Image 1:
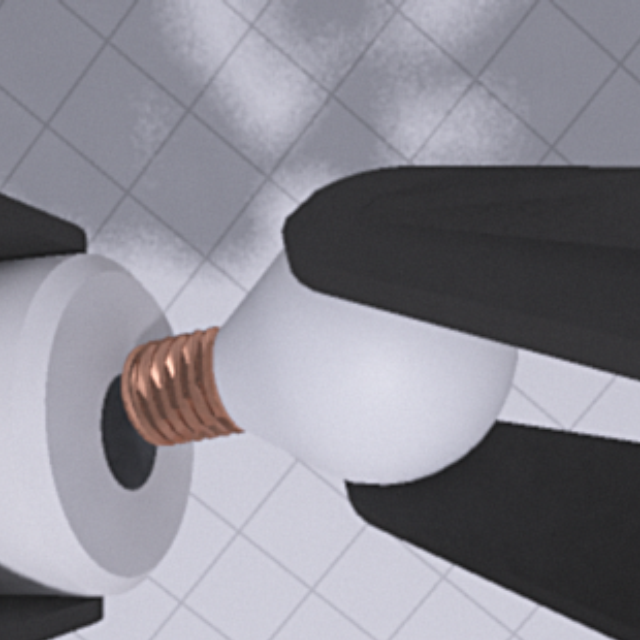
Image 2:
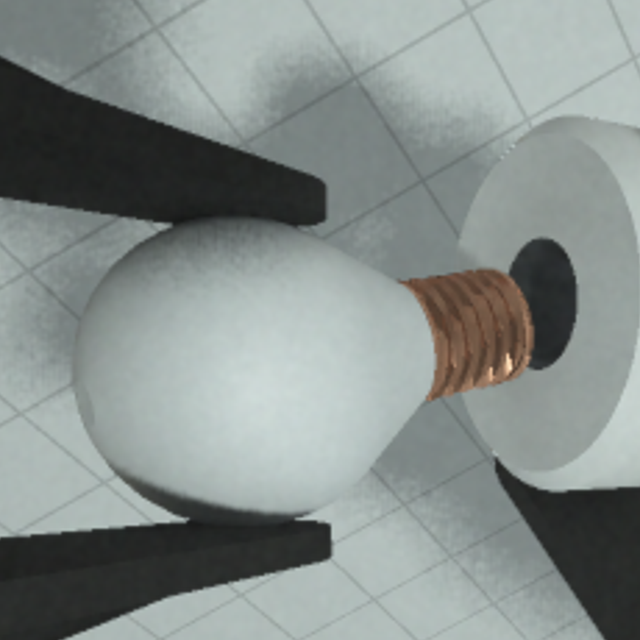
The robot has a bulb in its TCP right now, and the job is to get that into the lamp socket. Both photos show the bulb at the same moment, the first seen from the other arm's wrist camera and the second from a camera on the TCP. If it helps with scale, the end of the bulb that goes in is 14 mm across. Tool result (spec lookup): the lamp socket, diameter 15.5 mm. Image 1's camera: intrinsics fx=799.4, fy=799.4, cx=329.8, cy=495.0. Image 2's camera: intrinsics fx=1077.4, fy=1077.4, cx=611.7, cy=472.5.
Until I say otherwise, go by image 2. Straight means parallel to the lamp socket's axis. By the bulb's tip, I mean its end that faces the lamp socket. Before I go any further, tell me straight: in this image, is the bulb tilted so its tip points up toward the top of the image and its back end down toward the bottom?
Yes

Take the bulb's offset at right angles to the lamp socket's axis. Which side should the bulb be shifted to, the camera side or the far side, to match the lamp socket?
The camera side, 4.1 mm.

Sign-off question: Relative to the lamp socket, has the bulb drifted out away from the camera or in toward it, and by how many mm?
Out away from the camera, 4.1 mm

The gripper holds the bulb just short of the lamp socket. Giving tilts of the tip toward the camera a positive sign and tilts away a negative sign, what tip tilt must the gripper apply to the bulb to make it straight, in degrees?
+4°

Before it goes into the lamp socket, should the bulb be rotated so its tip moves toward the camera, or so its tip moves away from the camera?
It should be rotated so its tip moves toward the camera.
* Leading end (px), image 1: (153, 395)
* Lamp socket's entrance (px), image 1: (131, 431)
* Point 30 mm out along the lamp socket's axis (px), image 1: (356, 423)
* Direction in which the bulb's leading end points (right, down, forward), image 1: [-0.90, 0.12, 0.42]
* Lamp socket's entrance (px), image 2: (538, 304)
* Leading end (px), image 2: (499, 325)
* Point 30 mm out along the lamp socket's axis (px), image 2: (291, 285)
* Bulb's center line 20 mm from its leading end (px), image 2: (351, 353)
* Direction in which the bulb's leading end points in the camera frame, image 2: [0.73, -0.24, 0.64]
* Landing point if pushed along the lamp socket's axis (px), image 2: (517, 326)
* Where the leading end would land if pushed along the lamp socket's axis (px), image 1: (135, 396)
